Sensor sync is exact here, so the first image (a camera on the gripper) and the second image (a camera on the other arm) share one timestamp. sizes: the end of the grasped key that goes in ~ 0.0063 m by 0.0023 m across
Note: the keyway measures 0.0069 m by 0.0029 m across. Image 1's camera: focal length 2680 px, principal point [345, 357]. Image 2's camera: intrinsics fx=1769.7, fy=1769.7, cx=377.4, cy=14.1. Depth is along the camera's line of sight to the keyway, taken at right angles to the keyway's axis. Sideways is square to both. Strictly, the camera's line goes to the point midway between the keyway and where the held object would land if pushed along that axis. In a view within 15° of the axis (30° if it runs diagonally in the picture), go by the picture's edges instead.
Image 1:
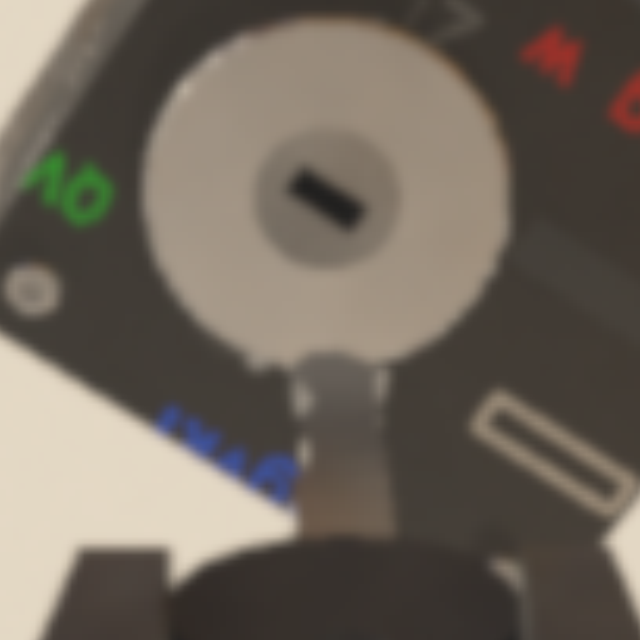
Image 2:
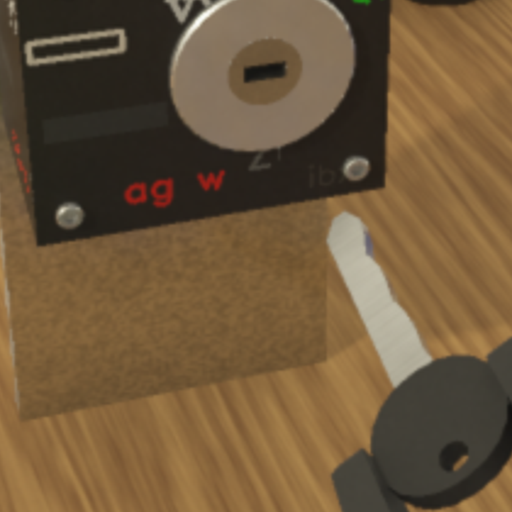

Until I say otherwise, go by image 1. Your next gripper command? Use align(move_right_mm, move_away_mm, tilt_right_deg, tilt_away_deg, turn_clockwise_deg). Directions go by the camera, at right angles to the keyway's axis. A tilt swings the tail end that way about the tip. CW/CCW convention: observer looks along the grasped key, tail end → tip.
align(0.0, 0.3, -1, 1, 34)
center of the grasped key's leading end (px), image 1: [326, 366]
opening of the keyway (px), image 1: [326, 199]
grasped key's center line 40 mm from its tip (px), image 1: [343, 608]
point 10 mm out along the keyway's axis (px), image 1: [326, 234]
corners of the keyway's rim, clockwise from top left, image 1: [302, 162], [371, 207], [351, 235], [282, 191]
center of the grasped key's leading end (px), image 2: [343, 220]
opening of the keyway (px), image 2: [265, 71]
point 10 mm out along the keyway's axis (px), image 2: [281, 104]
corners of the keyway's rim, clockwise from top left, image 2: [243, 67], [285, 60], [285, 76], [244, 82]
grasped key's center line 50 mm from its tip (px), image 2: [464, 471]
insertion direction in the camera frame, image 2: [-0.31, -0.47, 0.83]
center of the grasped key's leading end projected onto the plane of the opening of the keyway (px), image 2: [265, 73]
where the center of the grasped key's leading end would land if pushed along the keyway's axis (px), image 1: [327, 196]
